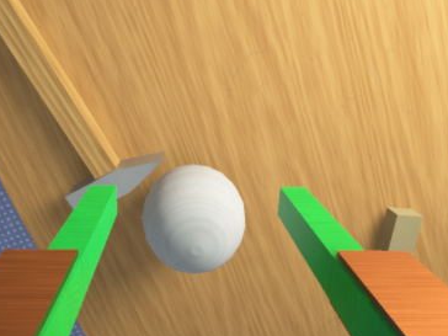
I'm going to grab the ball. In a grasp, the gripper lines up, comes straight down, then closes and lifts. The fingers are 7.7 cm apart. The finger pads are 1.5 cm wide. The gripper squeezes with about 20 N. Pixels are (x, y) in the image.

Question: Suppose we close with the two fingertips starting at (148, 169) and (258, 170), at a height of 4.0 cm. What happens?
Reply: It slips out as the fingers close.
